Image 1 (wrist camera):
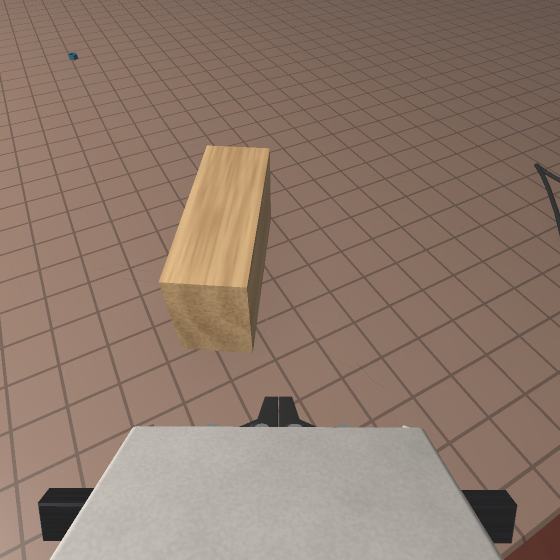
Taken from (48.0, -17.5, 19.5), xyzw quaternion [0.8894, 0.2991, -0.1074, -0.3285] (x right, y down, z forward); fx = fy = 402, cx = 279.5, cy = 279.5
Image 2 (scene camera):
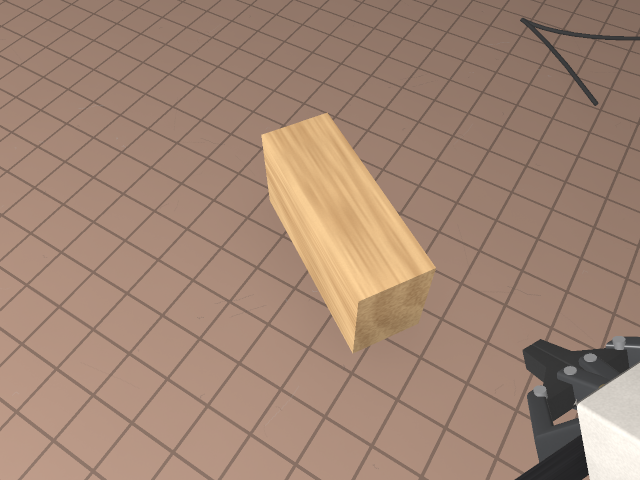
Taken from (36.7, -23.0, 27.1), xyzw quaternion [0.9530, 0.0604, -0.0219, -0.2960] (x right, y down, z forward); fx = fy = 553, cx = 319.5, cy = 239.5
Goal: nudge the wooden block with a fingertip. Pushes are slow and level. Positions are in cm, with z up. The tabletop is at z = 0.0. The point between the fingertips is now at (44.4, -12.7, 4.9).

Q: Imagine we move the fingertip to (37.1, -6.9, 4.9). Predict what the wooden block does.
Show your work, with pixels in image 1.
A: The push goes from (278, 409) to (232, 240).
In image 1, it goes mostly up.
The center of mass is at (228, 242). Projected to the push's height, it's at (224, 215).
The push's line passes through the center of mass.
Pushing up, through the center of mass, slides it with almost no turn.
Answer: It slides along with almost no turn.
